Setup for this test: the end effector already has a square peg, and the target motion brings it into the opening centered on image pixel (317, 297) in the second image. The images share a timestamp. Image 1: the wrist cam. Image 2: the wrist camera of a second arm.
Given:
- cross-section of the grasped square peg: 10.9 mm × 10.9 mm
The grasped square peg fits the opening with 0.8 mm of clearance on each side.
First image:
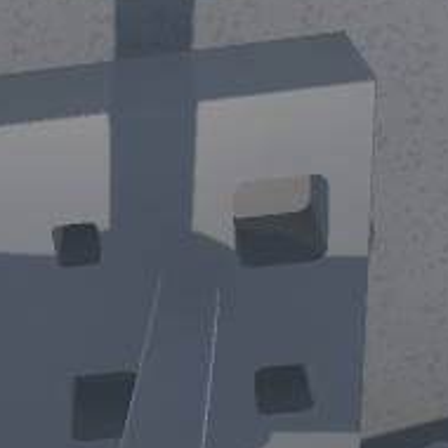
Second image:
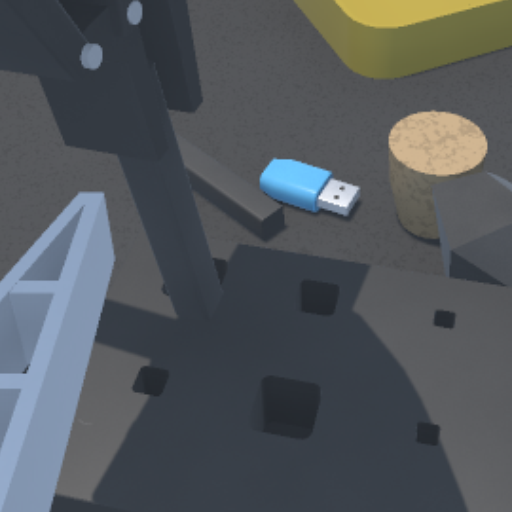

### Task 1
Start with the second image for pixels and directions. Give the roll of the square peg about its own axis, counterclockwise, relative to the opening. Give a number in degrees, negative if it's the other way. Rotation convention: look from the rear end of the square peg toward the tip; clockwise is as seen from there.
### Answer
-7

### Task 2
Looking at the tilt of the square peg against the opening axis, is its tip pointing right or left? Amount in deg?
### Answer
Right, 6°

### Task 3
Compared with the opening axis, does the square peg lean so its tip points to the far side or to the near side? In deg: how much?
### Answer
Far side, 5°

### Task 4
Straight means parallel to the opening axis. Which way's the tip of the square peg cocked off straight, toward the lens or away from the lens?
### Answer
Away

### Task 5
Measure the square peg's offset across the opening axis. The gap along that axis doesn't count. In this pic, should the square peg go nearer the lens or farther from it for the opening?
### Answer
Farther

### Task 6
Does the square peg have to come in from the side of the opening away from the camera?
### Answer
No
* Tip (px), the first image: (188, 304)
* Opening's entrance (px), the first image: (284, 389)
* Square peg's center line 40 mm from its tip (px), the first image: (167, 428)
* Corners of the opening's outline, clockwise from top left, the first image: (253, 368), (314, 362), (314, 410), (256, 415)
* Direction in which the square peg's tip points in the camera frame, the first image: [0.13, -0.57, 0.81]
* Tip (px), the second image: (199, 302)
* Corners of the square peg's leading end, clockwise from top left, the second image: (190, 282), (224, 291), (208, 323), (173, 314)
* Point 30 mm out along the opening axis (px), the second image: (316, 226)
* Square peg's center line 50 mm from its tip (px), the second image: (160, 186)
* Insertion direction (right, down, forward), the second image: [0.01, 0.79, 0.61]
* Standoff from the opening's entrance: 11.8 mm
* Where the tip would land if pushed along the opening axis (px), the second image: (202, 329)
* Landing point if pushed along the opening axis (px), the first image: (185, 273)
